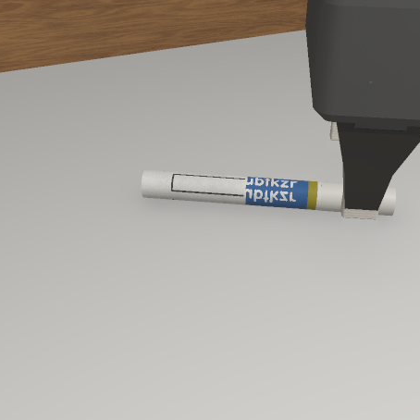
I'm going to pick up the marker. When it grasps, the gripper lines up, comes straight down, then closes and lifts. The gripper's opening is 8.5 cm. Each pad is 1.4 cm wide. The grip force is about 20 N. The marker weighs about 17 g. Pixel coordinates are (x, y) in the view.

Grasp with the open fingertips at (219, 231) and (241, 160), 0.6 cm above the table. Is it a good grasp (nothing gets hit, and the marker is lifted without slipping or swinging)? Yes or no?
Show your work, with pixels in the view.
Way in: clear.
The fingers overlap it by 1.0 cm from their tips.
Width at the pads: 1.5 cm
Once gripped, the pads press on it head-on.
Weight: about 17 g
Center of mass: (267, 192), 2.0 cm horizontally from the middle of where it's gripped
The pads can hold that.
Answer: Yes
